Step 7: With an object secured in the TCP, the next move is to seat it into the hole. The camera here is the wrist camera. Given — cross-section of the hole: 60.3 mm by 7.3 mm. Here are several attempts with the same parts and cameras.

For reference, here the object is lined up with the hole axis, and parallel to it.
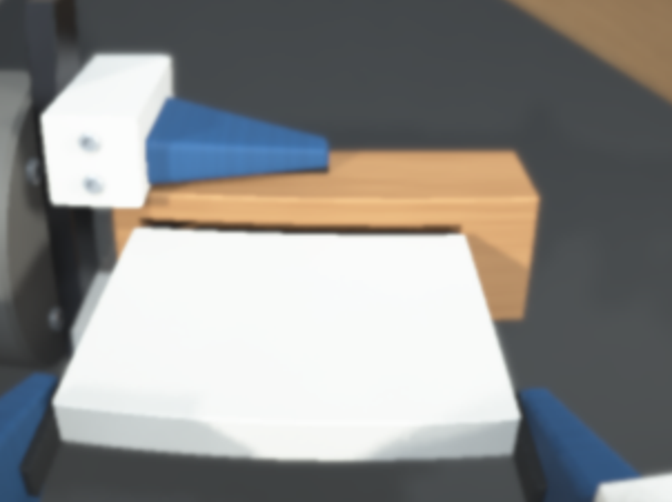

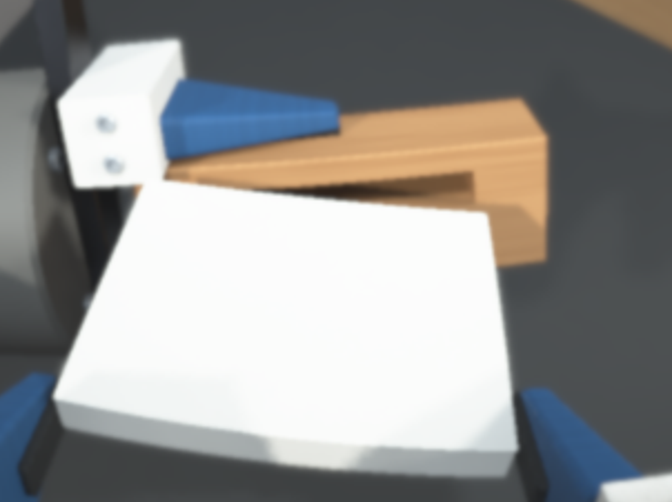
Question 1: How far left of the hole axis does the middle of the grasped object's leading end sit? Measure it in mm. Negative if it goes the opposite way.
1
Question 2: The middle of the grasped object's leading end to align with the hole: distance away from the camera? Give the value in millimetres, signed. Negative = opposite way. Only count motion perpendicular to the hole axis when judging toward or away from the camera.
3
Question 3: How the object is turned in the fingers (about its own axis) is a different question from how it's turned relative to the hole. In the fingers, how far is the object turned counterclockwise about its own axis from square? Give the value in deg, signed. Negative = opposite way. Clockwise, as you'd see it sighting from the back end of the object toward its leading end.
-3.3
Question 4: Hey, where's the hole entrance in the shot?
(317, 201)
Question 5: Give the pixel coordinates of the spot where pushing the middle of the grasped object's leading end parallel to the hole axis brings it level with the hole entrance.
(315, 186)

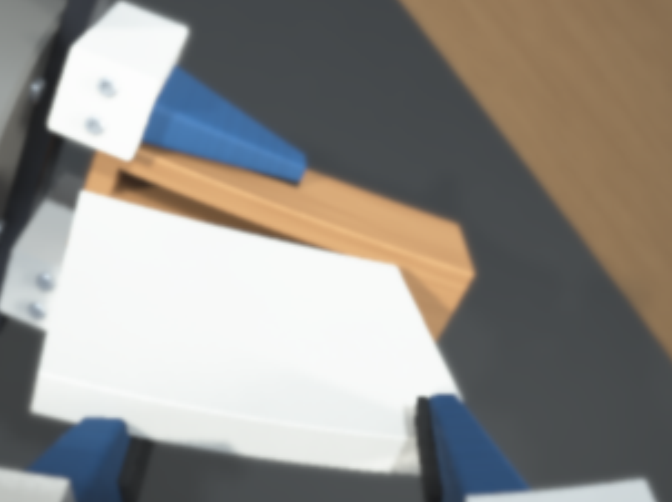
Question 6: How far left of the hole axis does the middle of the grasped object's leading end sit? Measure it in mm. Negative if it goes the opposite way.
3
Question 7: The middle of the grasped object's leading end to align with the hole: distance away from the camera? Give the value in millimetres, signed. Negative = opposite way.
4
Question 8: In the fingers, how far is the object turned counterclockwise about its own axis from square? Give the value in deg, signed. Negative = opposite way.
-18.9
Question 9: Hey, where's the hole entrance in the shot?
(254, 239)
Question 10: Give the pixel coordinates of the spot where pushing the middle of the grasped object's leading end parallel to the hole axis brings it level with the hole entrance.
(245, 217)

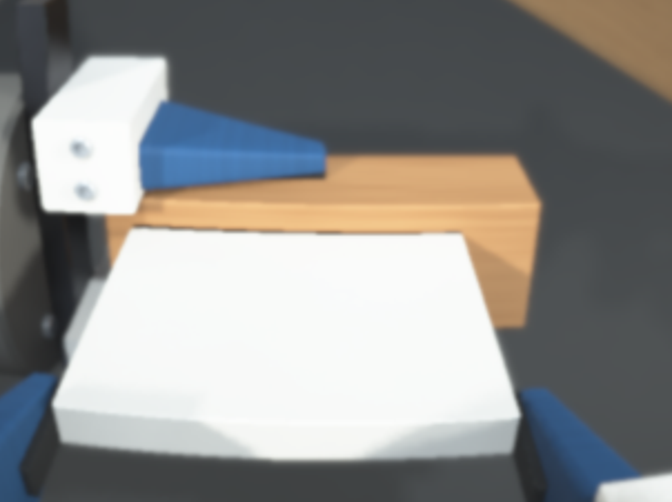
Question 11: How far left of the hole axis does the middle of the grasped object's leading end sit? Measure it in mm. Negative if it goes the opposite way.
0
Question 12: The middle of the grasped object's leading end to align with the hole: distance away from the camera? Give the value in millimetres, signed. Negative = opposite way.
0
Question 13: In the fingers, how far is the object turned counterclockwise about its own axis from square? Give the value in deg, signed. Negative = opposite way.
0.0
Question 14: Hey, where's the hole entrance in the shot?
(295, 247)
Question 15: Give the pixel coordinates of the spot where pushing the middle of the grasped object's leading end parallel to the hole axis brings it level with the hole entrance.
(295, 248)
